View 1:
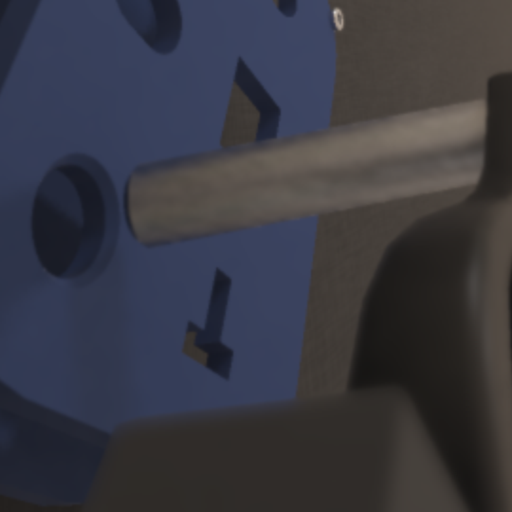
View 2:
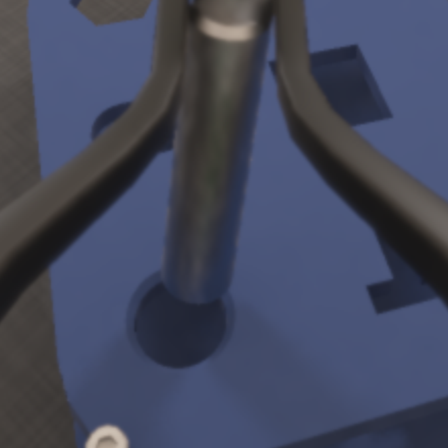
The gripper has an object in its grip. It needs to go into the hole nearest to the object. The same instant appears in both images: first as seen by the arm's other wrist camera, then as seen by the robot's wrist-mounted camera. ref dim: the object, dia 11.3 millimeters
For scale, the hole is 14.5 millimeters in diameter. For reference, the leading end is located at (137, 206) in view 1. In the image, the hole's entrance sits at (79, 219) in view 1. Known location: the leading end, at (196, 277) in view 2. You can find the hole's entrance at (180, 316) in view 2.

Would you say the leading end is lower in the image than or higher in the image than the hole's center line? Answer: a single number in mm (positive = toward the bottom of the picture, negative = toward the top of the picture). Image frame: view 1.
-0.5
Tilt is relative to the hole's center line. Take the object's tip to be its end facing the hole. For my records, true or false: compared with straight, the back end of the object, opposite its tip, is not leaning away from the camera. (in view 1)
False
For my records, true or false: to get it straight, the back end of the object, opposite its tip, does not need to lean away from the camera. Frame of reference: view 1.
True
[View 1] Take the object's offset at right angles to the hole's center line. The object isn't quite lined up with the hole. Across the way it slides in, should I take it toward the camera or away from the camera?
toward
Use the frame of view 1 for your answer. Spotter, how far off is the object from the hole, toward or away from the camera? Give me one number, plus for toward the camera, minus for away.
-4.0 mm
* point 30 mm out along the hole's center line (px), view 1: (300, 187)
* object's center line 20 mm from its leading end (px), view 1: (289, 177)
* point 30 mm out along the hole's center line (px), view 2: (174, 202)
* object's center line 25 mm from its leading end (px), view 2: (212, 155)
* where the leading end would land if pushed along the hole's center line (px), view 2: (197, 296)
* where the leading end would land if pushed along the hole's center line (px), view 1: (98, 212)
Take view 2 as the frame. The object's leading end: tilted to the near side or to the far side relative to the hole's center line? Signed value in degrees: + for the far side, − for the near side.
-9
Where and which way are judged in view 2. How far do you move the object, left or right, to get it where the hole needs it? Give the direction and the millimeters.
2.7 mm left
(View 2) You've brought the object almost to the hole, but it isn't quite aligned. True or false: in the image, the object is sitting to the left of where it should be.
False
